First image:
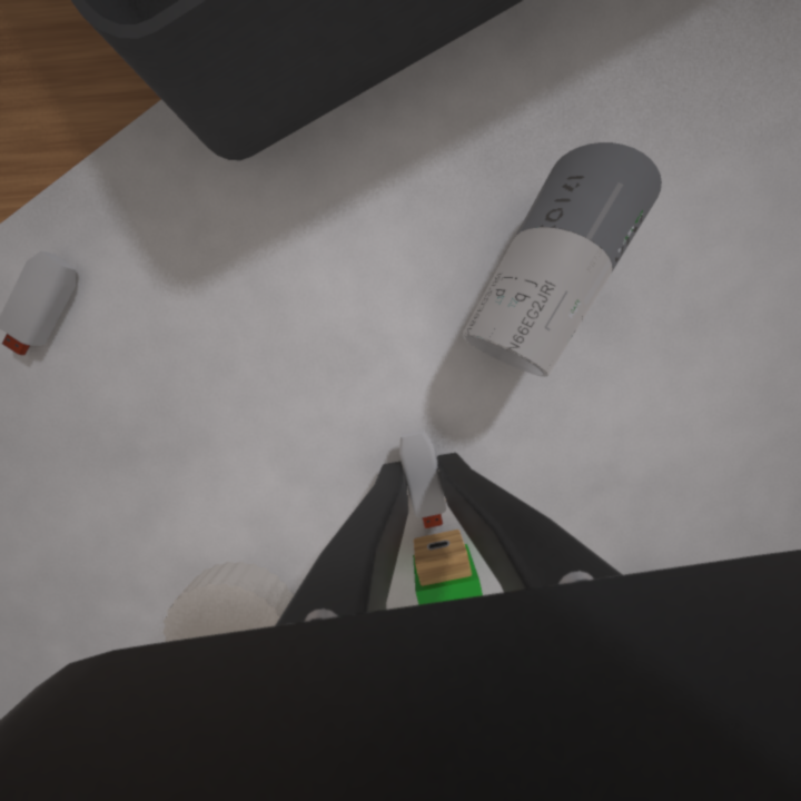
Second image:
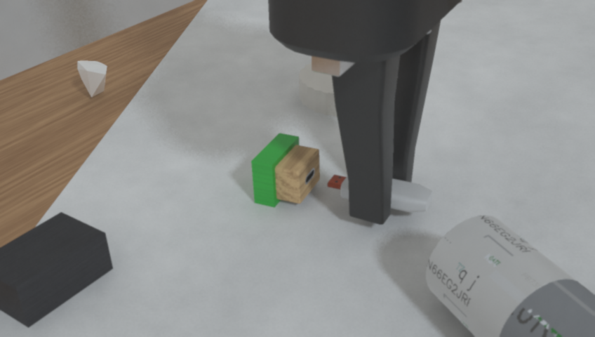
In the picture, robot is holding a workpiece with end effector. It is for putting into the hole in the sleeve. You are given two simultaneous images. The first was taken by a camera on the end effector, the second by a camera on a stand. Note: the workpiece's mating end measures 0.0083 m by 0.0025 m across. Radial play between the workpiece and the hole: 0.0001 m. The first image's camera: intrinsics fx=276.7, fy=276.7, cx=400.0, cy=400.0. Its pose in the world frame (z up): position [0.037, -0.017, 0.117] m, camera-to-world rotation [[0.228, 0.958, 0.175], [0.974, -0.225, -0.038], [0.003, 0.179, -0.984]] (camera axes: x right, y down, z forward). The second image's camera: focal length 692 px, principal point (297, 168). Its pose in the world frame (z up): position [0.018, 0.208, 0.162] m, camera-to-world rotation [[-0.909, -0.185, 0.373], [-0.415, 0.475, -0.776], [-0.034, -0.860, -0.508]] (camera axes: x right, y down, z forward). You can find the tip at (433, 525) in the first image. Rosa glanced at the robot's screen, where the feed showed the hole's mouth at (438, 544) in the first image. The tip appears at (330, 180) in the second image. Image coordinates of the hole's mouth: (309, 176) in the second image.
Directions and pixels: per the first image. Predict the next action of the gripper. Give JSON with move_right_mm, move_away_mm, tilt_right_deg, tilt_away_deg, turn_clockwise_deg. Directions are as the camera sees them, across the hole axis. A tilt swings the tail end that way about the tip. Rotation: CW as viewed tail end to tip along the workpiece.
{"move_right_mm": 0.0, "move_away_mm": -0.1, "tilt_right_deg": 0, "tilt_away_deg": 0, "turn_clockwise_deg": 0}
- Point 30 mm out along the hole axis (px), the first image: (423, 482)
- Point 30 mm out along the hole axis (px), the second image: (377, 190)
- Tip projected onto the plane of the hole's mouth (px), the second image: (309, 176)
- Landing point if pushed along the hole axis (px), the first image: (438, 544)
